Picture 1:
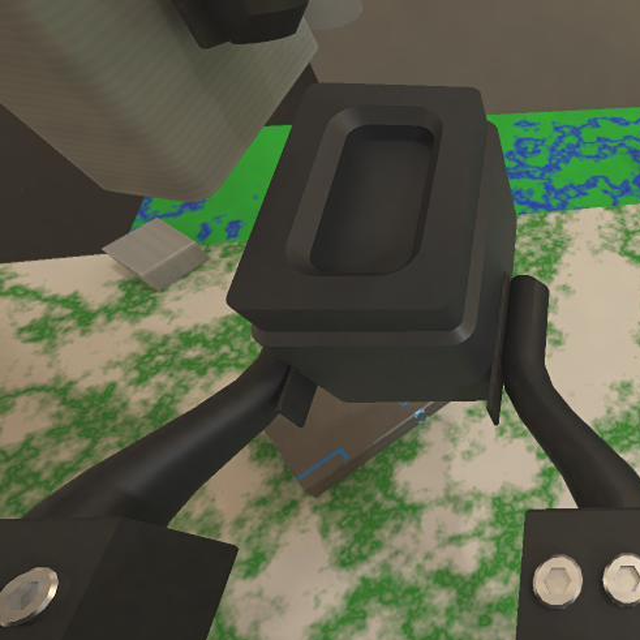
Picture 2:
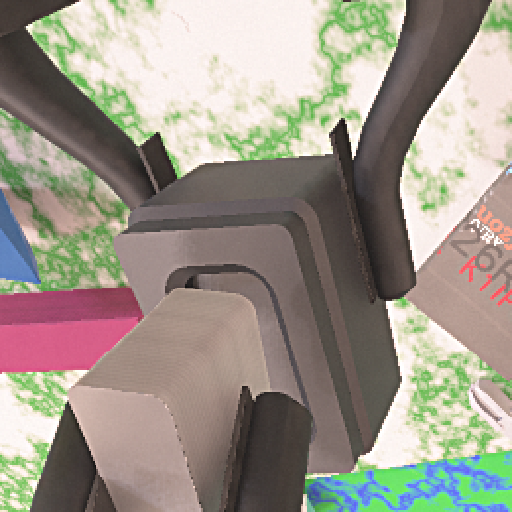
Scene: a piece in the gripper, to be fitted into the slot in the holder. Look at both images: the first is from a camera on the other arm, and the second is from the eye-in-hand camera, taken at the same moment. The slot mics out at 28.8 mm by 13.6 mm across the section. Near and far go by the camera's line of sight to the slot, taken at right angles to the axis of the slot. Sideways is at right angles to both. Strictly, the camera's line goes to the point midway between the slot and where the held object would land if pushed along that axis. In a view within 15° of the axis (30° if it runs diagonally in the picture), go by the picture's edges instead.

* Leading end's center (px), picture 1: (220, 106)
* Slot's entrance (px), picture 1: (370, 182)
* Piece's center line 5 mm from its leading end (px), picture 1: (185, 58)
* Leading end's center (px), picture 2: (231, 383)
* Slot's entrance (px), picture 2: (245, 366)
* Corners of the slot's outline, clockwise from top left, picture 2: (171, 280), (256, 276), (309, 440), (236, 441)
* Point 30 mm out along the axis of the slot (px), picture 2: (157, 480)
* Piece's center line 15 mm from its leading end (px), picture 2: (180, 449)
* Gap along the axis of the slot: 17.0 mm
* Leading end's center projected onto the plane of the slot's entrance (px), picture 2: (274, 326)
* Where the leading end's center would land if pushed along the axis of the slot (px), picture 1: (308, 216)
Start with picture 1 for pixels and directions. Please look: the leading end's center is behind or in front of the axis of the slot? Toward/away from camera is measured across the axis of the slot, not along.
In front
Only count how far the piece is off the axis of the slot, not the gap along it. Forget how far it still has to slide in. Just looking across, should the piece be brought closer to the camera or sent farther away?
farther away
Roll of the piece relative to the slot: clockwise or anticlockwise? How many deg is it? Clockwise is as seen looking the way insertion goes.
9° clockwise
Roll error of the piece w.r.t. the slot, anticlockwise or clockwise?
Clockwise
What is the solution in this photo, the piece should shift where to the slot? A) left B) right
B
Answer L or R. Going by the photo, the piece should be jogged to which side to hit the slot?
R
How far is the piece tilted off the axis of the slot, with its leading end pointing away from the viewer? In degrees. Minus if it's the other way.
-1
